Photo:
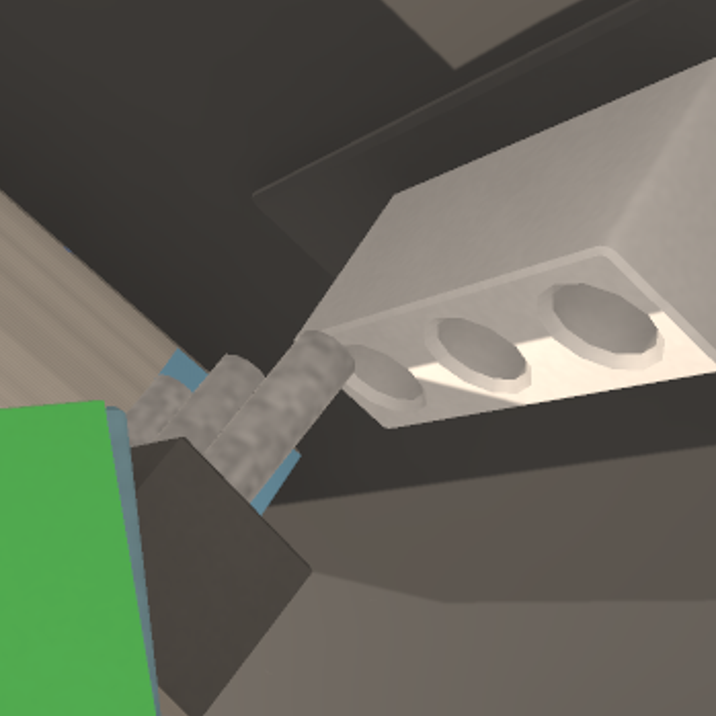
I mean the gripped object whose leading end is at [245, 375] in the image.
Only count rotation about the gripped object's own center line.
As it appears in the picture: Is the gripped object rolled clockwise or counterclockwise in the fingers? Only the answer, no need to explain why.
clockwise
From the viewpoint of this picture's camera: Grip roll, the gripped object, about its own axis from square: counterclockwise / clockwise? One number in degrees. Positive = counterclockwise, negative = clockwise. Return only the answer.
-30
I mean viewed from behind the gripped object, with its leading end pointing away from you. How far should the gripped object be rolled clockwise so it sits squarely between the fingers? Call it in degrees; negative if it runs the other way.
-30
